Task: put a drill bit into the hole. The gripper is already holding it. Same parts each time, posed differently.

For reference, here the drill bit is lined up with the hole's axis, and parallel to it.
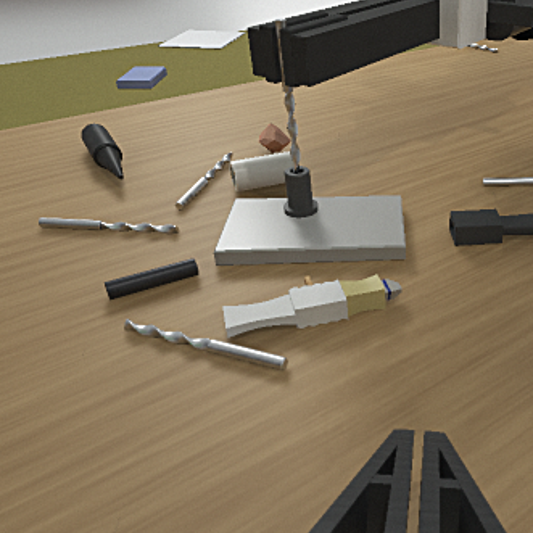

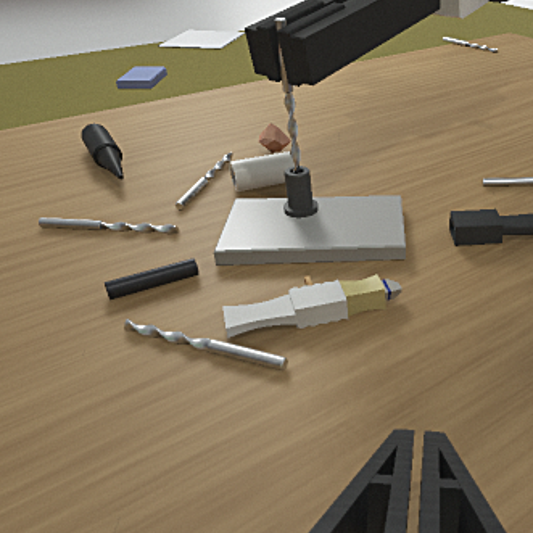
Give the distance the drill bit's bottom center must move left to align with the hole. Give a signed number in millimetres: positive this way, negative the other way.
0.1
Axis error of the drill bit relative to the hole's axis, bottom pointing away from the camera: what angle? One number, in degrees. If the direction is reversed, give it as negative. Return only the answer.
0
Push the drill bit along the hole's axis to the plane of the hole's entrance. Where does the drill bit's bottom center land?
(297, 170)
